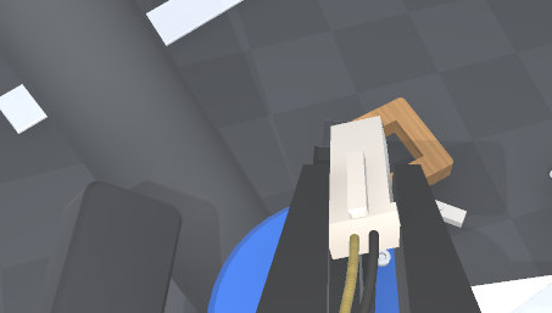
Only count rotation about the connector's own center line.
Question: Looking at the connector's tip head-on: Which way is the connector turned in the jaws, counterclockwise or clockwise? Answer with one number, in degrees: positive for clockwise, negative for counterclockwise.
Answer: +14
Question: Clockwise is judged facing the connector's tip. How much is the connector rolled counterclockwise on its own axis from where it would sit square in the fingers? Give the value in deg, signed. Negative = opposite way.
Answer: -14
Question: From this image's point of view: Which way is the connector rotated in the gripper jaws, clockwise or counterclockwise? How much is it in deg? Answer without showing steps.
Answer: counterclockwise, 14°
